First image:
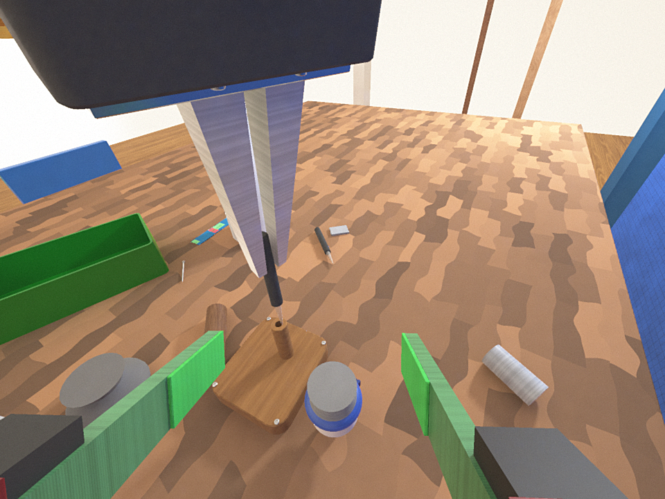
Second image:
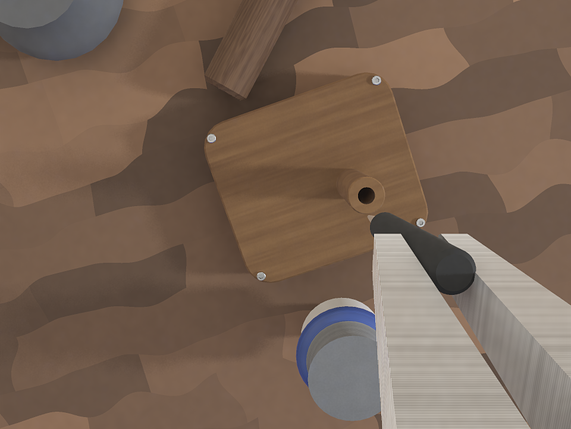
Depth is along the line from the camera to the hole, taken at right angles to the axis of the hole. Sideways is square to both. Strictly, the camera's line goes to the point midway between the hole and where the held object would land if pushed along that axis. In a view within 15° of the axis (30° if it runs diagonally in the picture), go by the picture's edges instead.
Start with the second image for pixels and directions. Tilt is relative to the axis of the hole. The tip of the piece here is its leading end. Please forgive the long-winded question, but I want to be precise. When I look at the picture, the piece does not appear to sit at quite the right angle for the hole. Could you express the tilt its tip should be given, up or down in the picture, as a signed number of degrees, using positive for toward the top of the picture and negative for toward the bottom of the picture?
+2°
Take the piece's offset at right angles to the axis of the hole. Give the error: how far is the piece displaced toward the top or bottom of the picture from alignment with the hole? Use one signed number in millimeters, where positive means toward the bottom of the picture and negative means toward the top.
+6.8 mm
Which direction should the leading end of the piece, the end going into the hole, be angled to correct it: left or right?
right
